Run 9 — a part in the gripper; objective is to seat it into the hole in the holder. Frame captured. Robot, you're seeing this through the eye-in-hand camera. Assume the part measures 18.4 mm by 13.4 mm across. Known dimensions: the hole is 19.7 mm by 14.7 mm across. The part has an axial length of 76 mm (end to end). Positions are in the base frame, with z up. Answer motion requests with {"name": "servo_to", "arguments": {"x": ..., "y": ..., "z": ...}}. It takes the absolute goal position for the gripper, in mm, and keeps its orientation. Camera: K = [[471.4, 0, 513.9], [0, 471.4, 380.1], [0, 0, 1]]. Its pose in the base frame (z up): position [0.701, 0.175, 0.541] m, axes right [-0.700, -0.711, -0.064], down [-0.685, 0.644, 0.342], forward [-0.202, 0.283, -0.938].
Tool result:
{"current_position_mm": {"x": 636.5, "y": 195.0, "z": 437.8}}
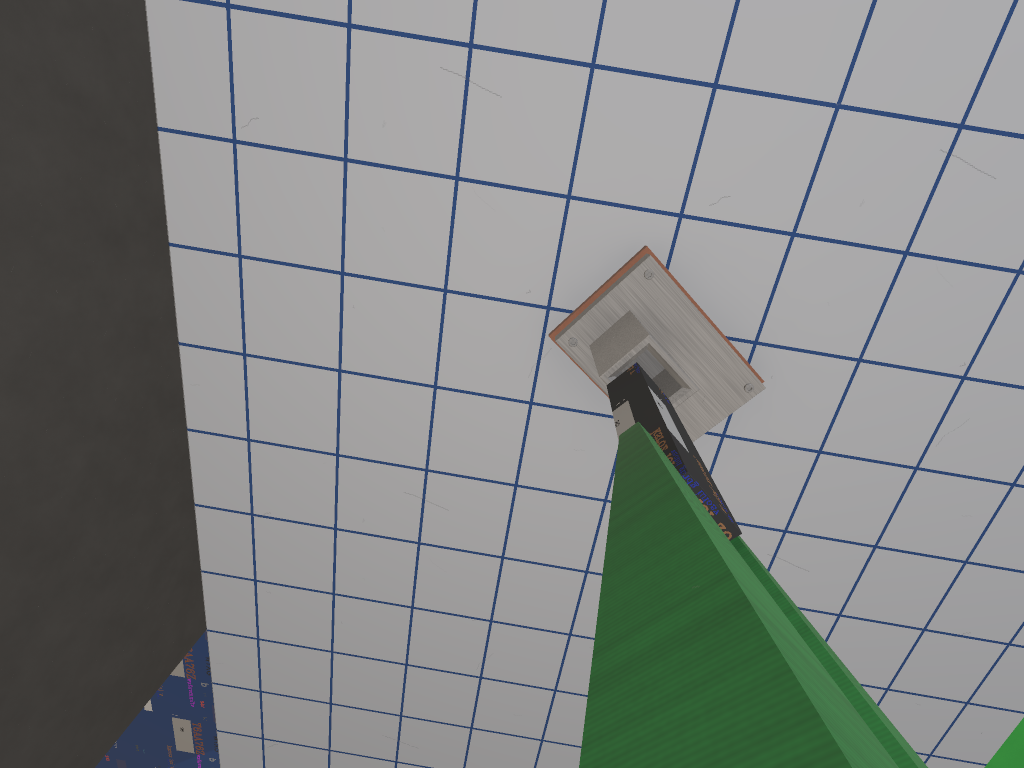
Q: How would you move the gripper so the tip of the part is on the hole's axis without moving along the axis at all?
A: {"name": "servo_to", "arguments": {"x": 635.5, "y": 190.0, "z": 437.8}}
